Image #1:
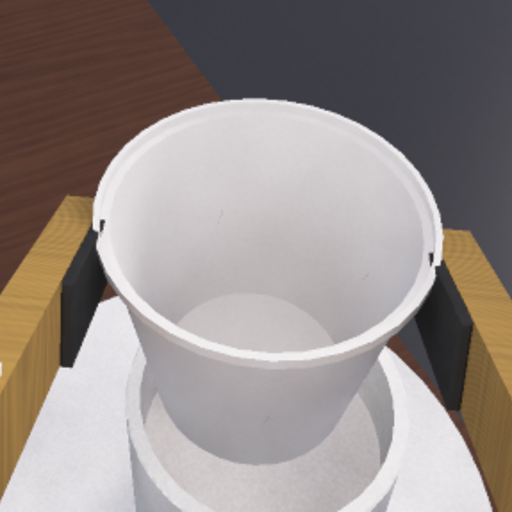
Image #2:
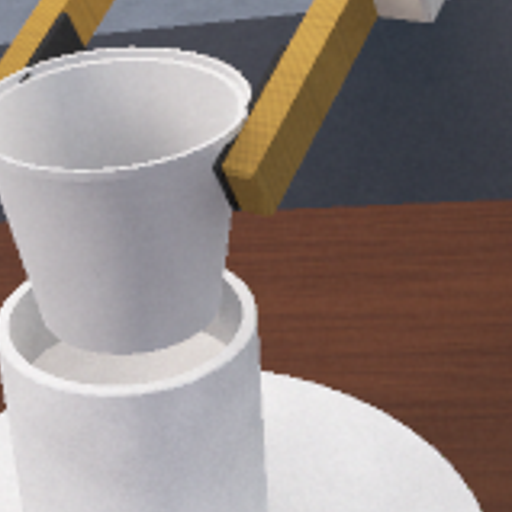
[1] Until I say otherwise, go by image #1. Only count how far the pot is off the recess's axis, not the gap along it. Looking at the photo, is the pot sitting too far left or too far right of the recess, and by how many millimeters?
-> Too far left, 3.2 mm
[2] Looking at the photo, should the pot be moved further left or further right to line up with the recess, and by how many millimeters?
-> Further right, 3.2 mm
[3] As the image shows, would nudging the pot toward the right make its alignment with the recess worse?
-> No
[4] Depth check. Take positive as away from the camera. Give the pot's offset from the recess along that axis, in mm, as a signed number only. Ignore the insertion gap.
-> +1.3
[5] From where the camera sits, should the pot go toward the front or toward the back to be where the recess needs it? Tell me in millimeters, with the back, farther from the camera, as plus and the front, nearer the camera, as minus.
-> -1.3 mm
